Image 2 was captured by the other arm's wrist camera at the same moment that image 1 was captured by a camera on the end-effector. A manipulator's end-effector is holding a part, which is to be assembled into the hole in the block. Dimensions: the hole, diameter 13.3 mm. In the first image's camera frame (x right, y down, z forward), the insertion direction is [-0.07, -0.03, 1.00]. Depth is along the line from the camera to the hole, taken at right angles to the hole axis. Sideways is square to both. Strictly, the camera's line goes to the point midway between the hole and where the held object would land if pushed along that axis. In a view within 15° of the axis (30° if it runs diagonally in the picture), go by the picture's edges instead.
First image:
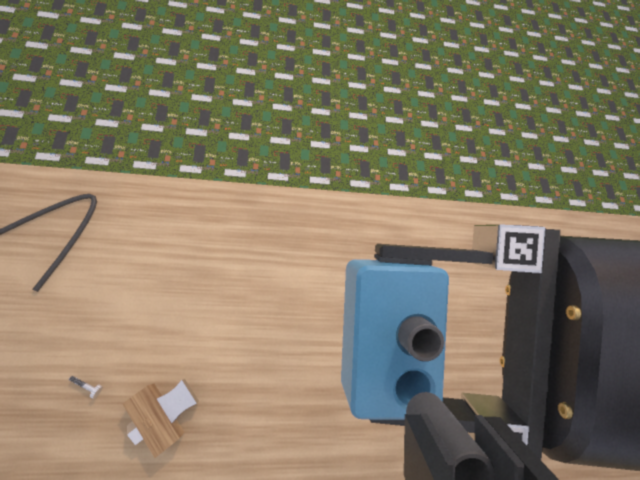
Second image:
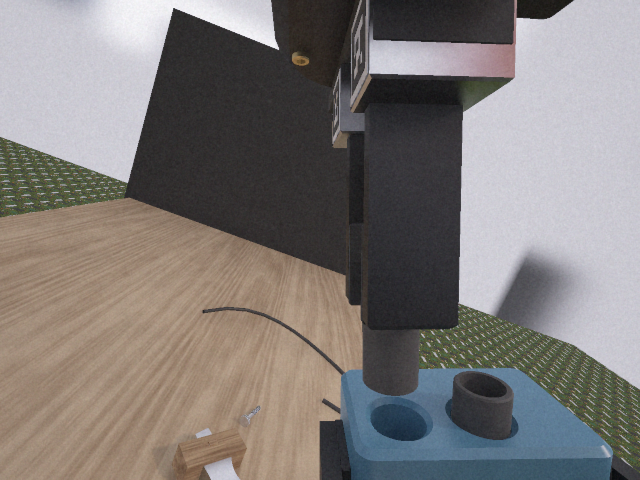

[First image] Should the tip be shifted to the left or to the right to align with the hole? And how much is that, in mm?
1.5 mm right
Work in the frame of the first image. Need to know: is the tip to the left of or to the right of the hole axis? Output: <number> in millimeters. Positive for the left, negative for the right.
+1.5
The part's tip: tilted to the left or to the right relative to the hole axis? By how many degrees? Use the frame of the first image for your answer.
1° right
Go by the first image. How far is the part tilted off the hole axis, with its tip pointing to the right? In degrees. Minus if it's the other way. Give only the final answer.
+1
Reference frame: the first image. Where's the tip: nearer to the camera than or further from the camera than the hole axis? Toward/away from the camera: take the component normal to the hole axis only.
further
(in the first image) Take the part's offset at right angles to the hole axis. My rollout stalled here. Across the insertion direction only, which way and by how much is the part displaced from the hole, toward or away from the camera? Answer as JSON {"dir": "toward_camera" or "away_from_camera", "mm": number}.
{"dir": "away_from_camera", "mm": 1.9}
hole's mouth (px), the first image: (414, 389)
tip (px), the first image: (424, 410)
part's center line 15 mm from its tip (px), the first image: (445, 440)
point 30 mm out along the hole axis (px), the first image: (455, 443)
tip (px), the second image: (389, 379)
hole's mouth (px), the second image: (398, 416)
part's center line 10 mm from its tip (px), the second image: (390, 339)
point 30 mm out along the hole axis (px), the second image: (403, 297)
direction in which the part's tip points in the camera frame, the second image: [0.02, 0.99, 0.13]
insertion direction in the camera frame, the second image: [0.00, 0.99, 0.14]
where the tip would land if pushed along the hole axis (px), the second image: (388, 416)
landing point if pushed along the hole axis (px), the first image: (414, 396)
